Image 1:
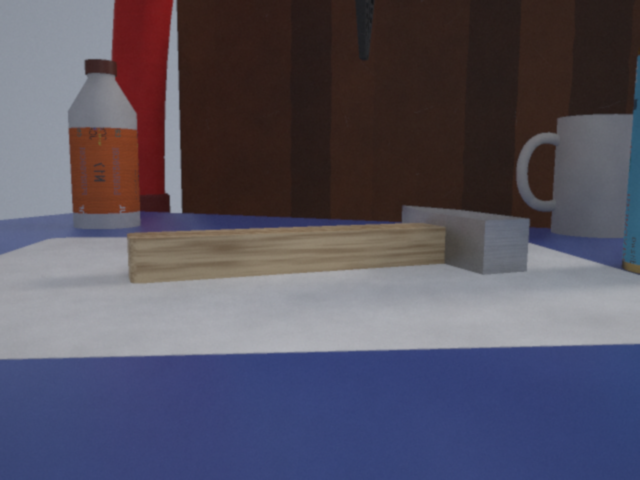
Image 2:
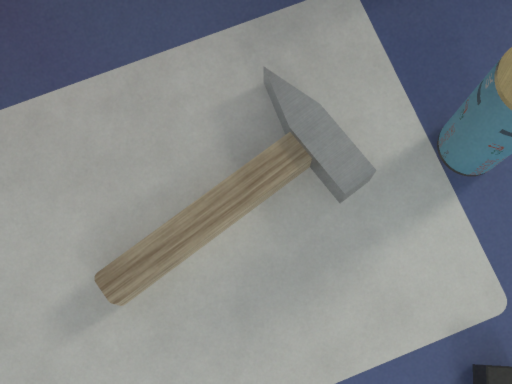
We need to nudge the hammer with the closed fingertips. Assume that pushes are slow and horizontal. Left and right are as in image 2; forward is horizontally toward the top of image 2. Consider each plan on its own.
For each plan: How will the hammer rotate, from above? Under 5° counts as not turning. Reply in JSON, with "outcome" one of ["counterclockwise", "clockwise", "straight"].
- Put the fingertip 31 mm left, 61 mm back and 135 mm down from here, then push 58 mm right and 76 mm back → {"outcome": "counterclockwise"}
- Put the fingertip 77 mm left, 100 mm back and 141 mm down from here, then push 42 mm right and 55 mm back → {"outcome": "counterclockwise"}
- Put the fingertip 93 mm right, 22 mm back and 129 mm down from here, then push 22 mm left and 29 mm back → {"outcome": "counterclockwise"}
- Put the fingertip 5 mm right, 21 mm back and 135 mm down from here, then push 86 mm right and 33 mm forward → {"outcome": "clockwise"}
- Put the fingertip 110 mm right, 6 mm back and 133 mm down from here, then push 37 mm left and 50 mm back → {"outcome": "straight"}
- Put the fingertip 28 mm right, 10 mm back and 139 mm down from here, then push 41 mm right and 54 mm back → {"outcome": "straight"}
